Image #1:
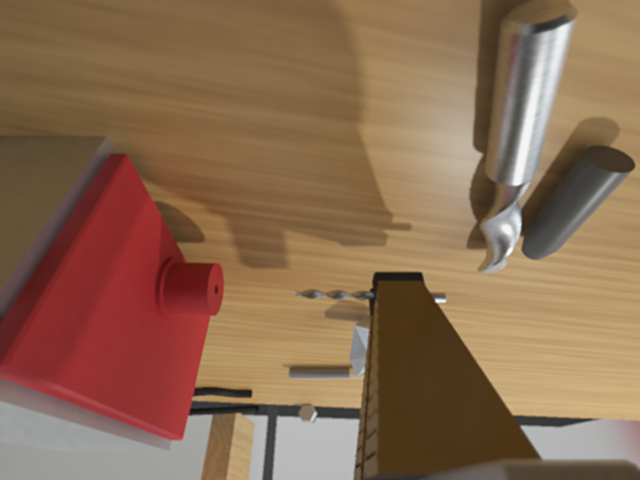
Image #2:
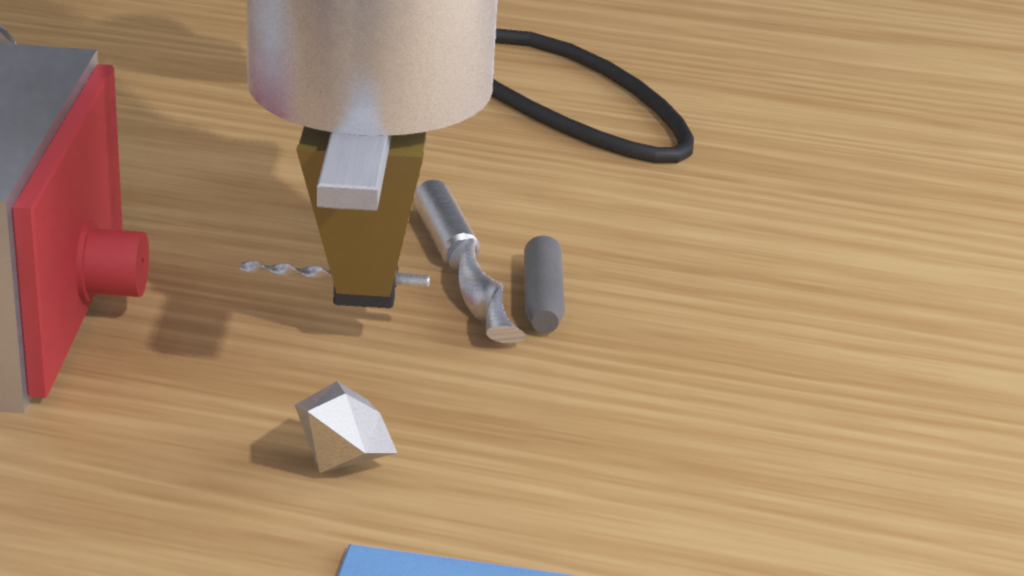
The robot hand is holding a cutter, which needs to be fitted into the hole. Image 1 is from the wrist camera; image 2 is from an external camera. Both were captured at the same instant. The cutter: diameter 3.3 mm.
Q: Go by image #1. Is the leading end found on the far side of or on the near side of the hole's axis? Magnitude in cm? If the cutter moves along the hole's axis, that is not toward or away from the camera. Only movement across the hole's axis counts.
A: near side, 0.1 cm

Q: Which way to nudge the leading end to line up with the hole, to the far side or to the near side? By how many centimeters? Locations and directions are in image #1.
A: far side, 0.1 cm

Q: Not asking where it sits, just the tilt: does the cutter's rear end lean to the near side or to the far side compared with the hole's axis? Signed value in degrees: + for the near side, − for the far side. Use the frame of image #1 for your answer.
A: -1.8

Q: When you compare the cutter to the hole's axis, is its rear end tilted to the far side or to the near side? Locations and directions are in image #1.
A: far side

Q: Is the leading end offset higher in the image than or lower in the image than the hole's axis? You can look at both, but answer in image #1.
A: lower

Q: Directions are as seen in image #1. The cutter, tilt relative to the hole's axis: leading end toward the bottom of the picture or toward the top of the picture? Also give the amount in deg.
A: up, 1.2°
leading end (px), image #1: [295, 293]
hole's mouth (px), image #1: [216, 289]
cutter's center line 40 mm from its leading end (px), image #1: [416, 296]
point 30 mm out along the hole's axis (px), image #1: [307, 289]
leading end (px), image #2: [241, 266]
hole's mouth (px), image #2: [142, 264]
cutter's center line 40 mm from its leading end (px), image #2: [392, 278]
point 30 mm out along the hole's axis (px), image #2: [255, 272]
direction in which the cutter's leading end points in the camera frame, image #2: [-1.00, -0.08, 0.04]
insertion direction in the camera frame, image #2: [-1.00, -0.07, 0.00]
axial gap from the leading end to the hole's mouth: 2.6 cm
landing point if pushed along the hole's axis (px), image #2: [142, 259]
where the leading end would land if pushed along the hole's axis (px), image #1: [215, 293]
